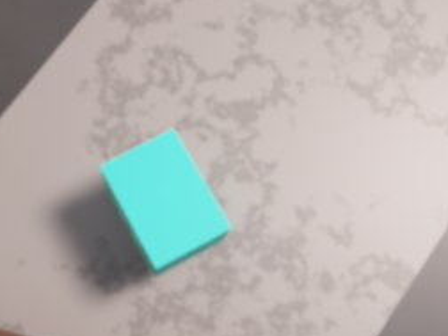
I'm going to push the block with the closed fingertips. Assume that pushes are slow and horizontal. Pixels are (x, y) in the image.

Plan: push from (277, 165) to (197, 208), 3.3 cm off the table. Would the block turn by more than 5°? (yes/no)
yes

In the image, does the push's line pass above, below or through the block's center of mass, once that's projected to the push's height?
Below it

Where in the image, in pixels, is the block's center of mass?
(163, 206)
